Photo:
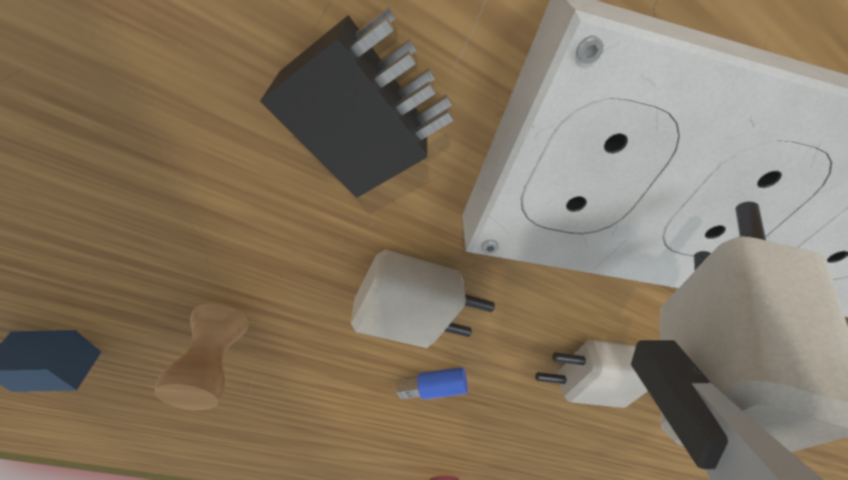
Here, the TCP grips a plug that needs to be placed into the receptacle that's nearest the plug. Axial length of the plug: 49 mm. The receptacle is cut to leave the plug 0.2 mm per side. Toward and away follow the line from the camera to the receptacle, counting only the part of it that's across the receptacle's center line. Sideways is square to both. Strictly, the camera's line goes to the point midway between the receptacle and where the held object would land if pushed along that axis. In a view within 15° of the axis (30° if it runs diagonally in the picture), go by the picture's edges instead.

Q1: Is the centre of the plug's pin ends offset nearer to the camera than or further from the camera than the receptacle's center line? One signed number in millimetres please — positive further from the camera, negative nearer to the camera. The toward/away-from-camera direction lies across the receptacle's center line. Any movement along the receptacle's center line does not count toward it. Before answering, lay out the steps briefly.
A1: Leading end at [723, 232], receptacle at [740, 207]
Gap along the axis ≈ 11.6 mm
Pushed straight in, it lands at [700, 202]
Its miss has a component of 24.3 px nearer to the camera
Scale that way ≈ 2.44 px/mm
Offset = 24.3 / 2.44 = 10.0 mm
Answer: -10.0
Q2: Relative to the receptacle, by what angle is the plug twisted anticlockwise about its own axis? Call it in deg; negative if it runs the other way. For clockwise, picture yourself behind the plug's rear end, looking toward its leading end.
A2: 14
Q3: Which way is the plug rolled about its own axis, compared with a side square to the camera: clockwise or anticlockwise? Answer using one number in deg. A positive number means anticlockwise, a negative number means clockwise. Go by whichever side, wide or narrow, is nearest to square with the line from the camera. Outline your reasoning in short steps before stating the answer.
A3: Across its leading end, its midline runs from [714, 230] to [732, 234]
Square to the camera, that would run from [712, 233] to [733, 231]
So it's rolled about 31° clockwise
Answer: -31
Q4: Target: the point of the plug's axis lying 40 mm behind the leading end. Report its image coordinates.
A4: [743, 387]
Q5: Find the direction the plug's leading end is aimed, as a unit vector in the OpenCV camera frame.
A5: [0.33, -0.75, 0.57]
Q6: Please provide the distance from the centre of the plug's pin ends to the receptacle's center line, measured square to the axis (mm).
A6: 11.9 mm
